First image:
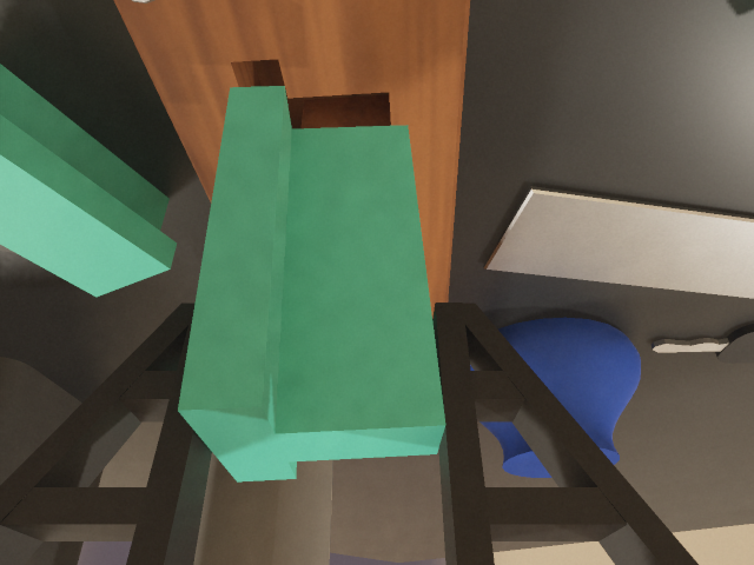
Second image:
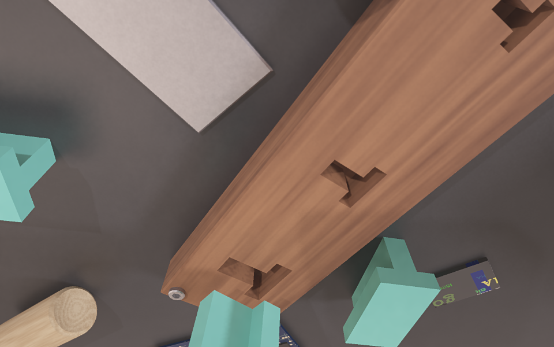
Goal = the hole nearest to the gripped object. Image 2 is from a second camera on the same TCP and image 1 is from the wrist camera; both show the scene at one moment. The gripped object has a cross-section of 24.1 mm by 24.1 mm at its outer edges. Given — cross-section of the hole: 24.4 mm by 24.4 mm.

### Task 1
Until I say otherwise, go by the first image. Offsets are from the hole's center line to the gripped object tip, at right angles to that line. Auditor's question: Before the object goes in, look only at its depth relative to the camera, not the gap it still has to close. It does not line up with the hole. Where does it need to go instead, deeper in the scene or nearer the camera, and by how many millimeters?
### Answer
Deeper in the scene, 5.1 mm
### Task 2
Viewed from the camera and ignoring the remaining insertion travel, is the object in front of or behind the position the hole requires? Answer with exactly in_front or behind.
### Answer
in_front
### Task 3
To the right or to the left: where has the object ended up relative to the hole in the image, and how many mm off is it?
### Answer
To the right, 1.6 mm
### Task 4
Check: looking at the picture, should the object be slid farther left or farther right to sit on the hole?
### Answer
Farther left
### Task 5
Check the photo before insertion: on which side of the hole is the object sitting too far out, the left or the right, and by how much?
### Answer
The right, 1.6 mm
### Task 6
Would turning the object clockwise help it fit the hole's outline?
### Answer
No.
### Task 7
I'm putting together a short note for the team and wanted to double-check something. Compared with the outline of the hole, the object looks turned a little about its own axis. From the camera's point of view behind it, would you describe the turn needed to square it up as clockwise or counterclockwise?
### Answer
Counterclockwise
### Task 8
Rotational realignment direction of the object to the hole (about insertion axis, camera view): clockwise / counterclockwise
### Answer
counterclockwise
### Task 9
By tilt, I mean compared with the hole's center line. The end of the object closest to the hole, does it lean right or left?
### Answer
It leans left.
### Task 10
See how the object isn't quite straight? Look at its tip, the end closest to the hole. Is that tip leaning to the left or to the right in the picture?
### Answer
Left
